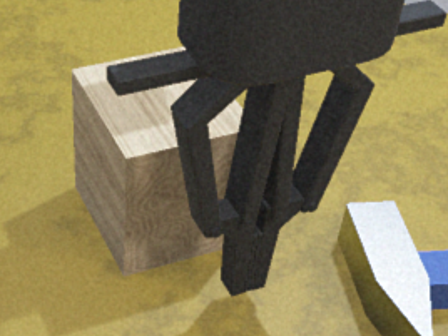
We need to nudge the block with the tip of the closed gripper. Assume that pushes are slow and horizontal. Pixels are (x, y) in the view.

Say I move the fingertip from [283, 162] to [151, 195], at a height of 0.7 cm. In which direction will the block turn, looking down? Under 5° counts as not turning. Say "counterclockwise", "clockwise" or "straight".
counterclockwise
